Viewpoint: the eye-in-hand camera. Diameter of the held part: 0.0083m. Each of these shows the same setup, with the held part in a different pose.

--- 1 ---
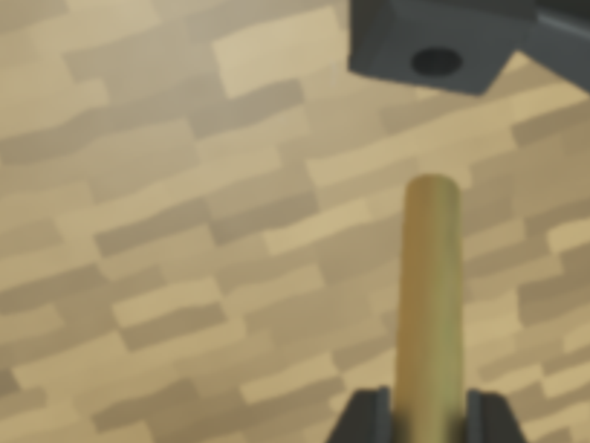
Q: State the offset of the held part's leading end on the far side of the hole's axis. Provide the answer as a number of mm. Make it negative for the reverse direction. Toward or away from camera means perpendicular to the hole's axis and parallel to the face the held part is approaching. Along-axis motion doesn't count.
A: -1.0
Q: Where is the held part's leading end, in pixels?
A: [432, 193]

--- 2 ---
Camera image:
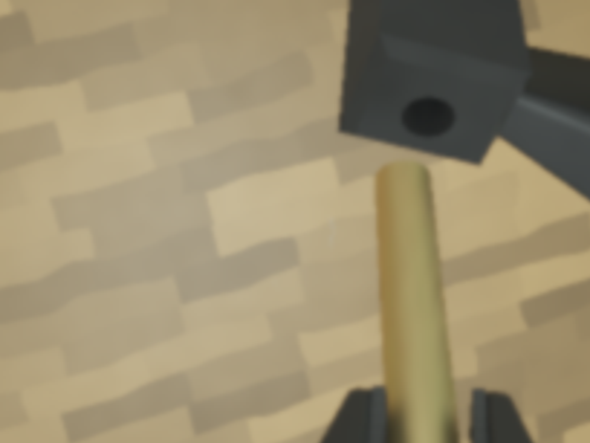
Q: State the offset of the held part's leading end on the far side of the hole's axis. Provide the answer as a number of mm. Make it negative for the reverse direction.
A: -2.3
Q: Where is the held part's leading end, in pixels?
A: [402, 179]

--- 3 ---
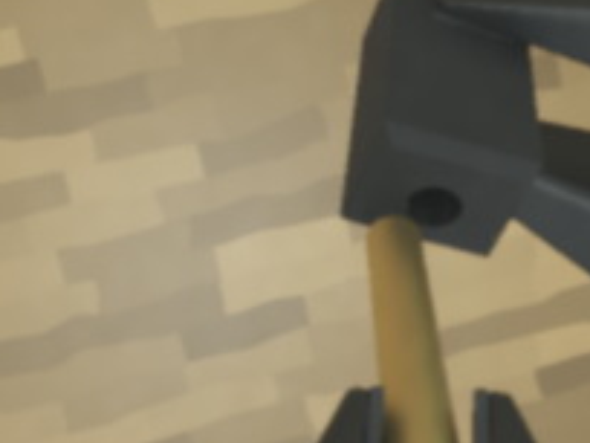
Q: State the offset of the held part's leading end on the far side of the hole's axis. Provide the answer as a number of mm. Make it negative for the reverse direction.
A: 2.8
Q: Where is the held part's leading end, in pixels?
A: [393, 239]

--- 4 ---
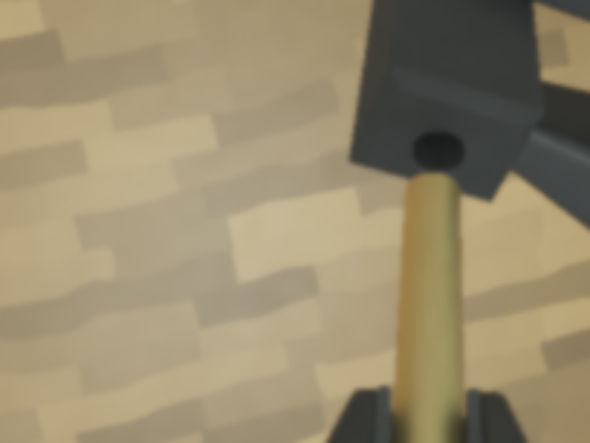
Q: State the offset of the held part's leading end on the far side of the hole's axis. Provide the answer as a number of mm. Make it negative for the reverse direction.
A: -2.4
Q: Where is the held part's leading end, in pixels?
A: [432, 193]

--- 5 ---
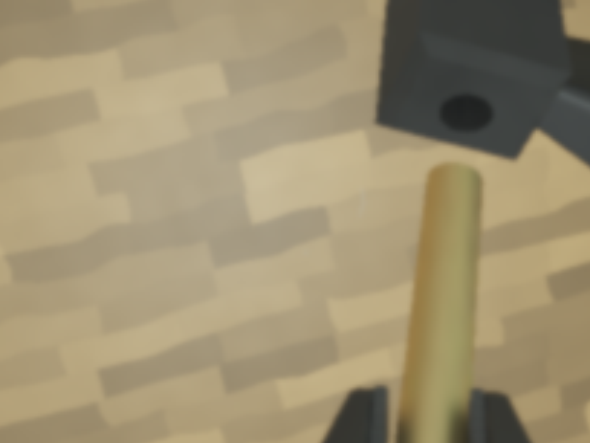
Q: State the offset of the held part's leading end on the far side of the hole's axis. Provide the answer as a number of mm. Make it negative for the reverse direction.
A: -2.2
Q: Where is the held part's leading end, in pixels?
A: [454, 181]

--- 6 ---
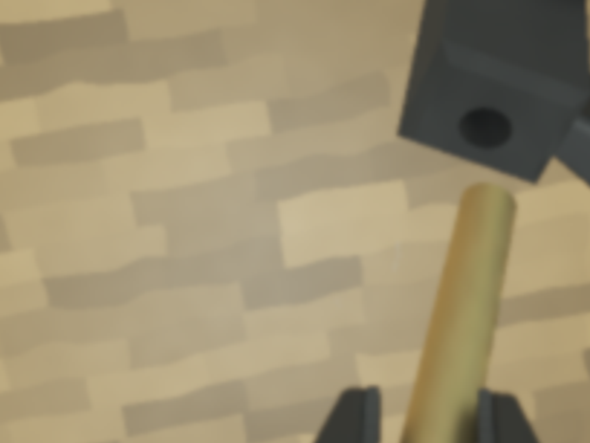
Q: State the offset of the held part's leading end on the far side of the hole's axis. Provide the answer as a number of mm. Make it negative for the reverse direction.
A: 0.3
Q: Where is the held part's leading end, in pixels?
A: [488, 204]

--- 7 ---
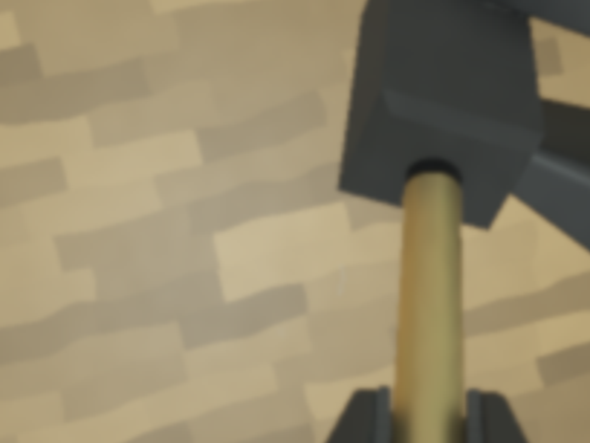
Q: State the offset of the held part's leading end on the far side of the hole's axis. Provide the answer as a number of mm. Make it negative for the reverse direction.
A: 0.0
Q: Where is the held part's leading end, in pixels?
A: [432, 193]

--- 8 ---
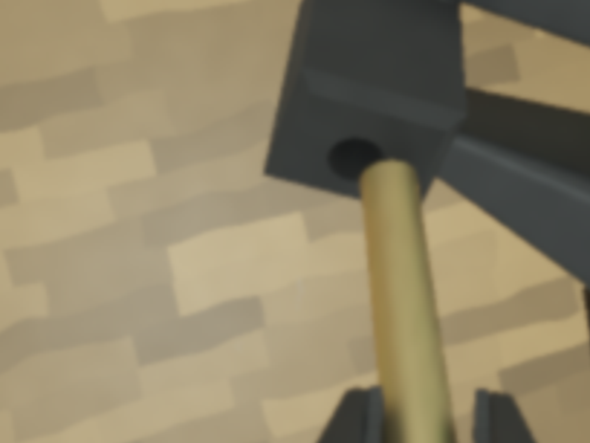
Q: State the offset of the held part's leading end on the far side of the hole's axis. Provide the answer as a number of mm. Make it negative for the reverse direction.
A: -0.4
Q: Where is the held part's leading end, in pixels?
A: [388, 180]
